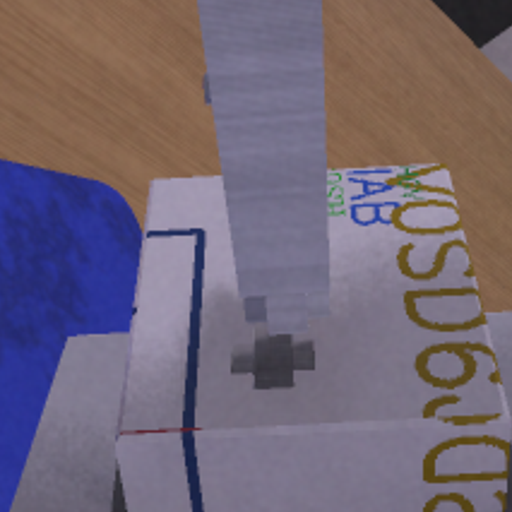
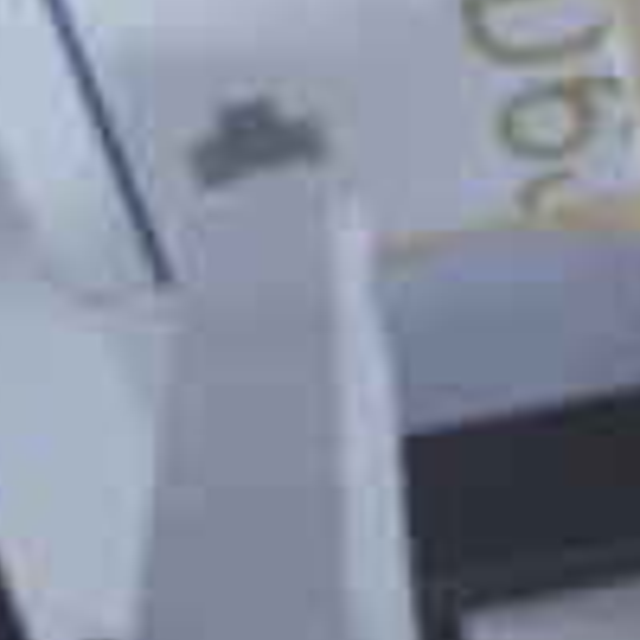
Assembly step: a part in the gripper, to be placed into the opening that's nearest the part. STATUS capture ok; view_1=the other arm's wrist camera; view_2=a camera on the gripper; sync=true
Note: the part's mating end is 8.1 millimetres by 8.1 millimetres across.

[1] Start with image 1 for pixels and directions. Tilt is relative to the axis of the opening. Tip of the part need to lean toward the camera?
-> No

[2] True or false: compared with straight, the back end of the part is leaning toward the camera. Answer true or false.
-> false

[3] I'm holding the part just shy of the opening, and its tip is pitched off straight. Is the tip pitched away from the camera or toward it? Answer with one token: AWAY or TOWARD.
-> TOWARD

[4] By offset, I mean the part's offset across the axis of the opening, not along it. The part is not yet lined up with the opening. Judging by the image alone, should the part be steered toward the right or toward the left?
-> Toward the left
